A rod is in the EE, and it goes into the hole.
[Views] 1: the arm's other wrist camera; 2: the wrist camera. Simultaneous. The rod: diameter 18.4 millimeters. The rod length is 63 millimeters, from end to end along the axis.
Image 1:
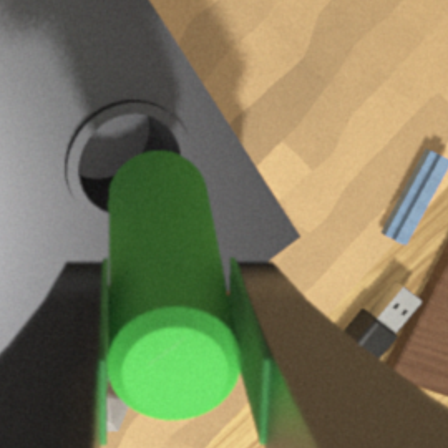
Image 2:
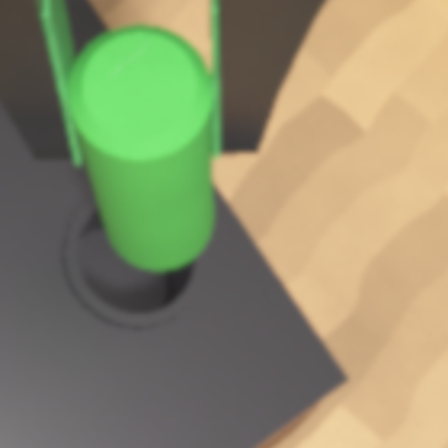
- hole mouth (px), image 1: (130, 166)
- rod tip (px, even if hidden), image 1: (157, 193)
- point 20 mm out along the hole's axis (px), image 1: (161, 203)
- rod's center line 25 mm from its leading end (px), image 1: (163, 251)
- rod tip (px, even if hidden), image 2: (159, 220)
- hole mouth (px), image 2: (136, 254)
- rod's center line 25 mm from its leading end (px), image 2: (153, 175)
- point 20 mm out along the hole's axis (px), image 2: (162, 225)
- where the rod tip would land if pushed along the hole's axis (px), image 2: (136, 247)
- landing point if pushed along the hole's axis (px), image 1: (130, 159)
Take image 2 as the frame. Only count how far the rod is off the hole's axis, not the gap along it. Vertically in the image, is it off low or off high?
High
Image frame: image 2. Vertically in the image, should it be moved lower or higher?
Lower
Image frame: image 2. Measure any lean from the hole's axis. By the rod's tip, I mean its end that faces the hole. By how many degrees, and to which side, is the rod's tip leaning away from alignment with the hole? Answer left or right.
16 degrees, right
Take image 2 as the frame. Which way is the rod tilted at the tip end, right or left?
Right
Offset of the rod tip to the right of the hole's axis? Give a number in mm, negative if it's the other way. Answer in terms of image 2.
0
